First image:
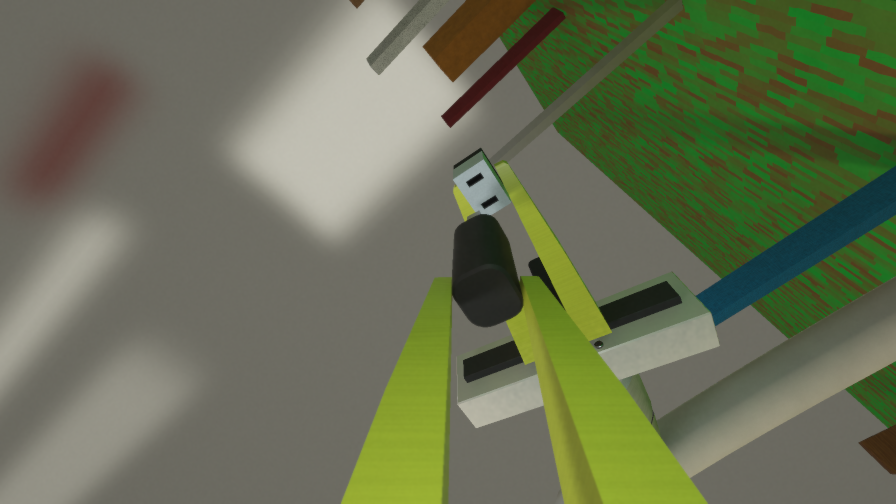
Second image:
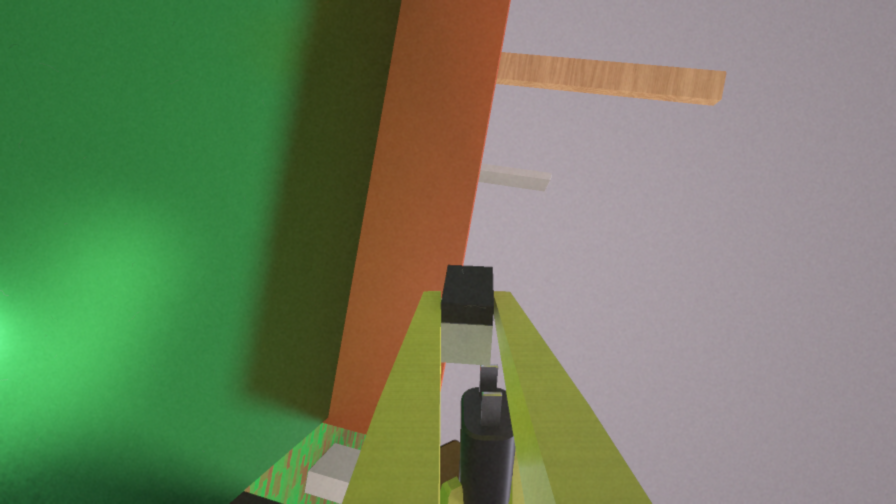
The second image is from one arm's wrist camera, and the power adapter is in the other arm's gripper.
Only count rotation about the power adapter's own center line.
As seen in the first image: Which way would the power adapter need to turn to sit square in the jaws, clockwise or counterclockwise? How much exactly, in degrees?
29° clockwise
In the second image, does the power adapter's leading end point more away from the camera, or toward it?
Toward
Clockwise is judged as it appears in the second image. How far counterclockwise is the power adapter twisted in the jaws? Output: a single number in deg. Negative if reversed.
-29
